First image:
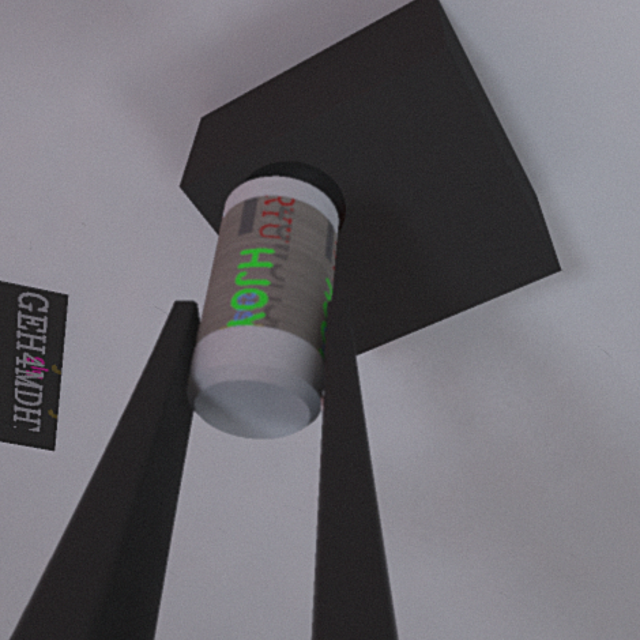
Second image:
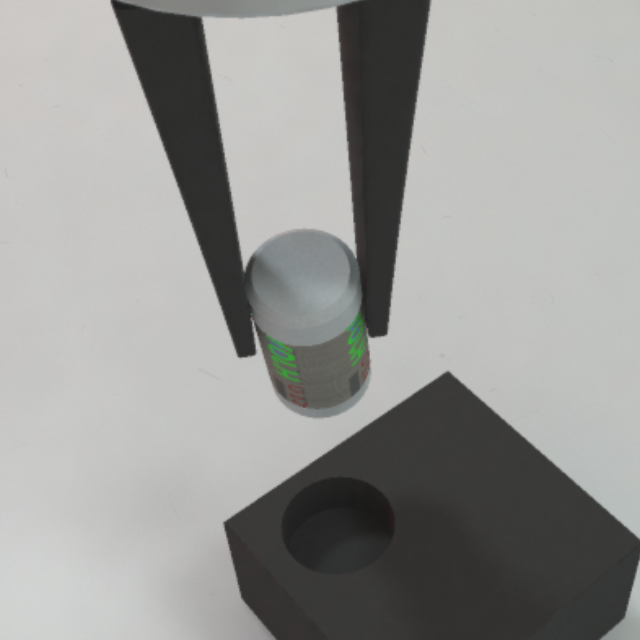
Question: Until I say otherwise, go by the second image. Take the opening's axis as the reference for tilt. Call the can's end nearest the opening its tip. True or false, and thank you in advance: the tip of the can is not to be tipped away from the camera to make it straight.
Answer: True
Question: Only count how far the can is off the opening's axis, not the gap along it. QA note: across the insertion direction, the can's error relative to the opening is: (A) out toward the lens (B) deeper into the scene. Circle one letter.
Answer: B
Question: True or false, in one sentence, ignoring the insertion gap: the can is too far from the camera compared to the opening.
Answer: True, it is too far from the camera.
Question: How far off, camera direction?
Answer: 21.8 mm too far from the camera.
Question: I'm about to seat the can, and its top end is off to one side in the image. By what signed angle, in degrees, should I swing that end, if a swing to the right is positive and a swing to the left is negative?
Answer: 2°
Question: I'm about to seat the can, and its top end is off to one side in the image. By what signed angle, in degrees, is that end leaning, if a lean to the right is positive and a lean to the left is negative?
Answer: -2°
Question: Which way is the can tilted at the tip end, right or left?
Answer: Right
